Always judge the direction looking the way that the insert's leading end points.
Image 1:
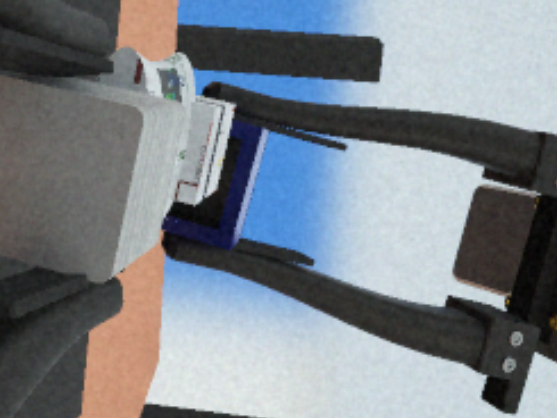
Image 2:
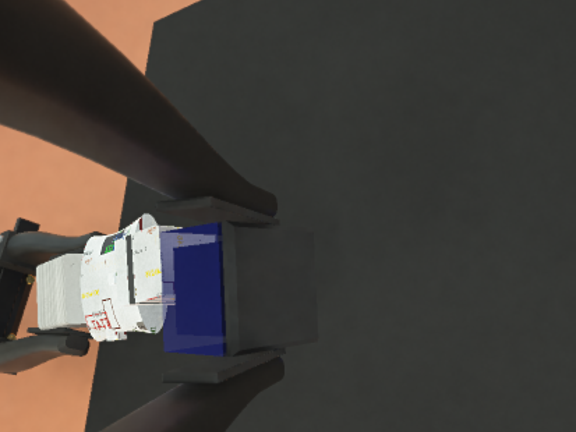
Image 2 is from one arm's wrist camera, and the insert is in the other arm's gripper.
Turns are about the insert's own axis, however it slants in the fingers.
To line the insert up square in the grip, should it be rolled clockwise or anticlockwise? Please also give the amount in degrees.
17 degrees anticlockwise

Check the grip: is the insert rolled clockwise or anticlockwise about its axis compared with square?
clockwise
